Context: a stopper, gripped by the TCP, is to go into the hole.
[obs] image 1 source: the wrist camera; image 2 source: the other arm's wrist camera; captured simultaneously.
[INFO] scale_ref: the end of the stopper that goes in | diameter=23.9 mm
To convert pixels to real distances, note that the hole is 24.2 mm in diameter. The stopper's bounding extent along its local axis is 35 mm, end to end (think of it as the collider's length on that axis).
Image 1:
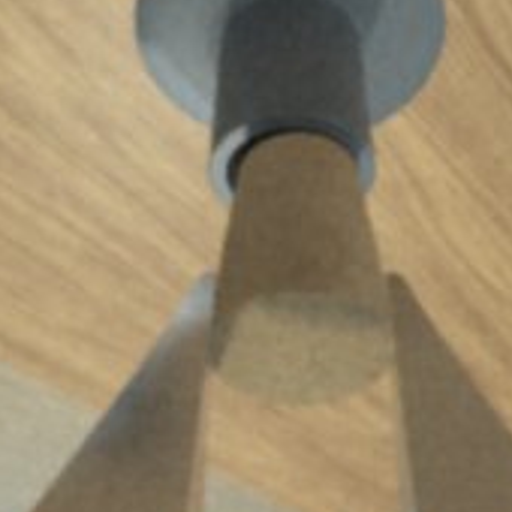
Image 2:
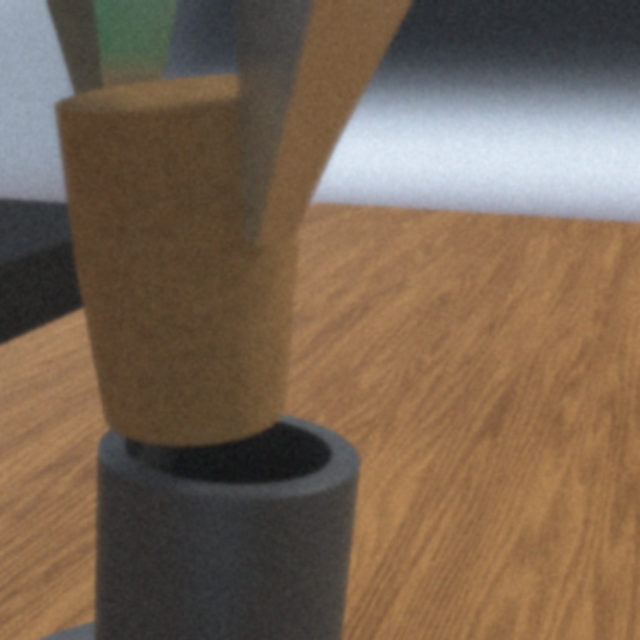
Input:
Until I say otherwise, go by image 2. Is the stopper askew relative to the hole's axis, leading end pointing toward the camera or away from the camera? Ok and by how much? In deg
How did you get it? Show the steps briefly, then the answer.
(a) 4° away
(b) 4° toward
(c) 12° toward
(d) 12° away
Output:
If it were straight, the stopper would be seen about 72° from end-on
It's seen about 68° from end-on
Its tail end leans 72 - 68 = 4° toward the camera, so its leading end points away from the camera
So: a

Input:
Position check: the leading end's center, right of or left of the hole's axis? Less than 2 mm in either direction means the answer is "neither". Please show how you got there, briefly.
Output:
Leading end at (193, 409), hole at (226, 446)
Gap along the axis ≈ 4.9 mm
Pushed straight in, it lands at (191, 449)
Its miss has a component of 35.2 px left
Scale that way ≈ 8.61 px/mm
Offset = 35.2 / 8.61 = 4.1 mm
So: Left

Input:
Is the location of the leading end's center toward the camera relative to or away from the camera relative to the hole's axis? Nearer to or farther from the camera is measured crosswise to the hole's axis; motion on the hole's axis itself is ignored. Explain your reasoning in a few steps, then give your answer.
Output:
Image 2: leading end at (193, 409), hole at (226, 446)
Image 1: leading end at (298, 179), hole at (292, 175)
Let g be the gap along the axis, d the offset away from image 2's camera, and s the offset to the right in image 2
s ≈ -4.1 mm
In image 2 it looks 4.0 mm out along the axis: 0.94 g + 0.34 d + 0.01 s = 4.0
In image 1 it looks 1.1 mm across the axis (right is positive): 0.81 d - 0.59 s = 1.1
Solving: g = 4.9 mm, d = -1.6 mm
So: Toward
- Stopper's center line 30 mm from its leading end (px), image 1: (300, 321)
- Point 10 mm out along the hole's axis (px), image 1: (292, 218)
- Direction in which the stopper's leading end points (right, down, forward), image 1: [-0.01, -0.60, 0.80]
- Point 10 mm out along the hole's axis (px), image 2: (231, 364)
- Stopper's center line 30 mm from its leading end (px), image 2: (179, 143)
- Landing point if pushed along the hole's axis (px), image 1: (298, 159)

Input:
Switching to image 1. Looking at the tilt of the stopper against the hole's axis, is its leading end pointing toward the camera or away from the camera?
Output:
Away
